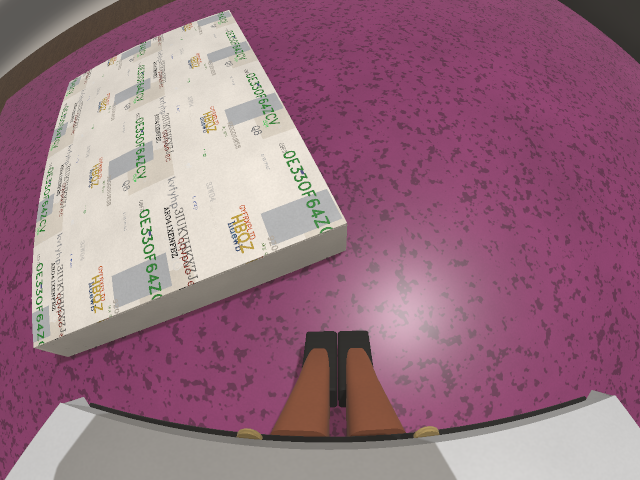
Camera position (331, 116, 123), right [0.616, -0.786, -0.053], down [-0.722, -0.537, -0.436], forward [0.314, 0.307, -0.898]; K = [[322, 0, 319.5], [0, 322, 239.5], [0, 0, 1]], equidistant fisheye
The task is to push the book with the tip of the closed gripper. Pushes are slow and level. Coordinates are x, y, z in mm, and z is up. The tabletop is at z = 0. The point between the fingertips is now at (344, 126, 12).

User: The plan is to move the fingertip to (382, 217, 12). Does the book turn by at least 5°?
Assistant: Yes
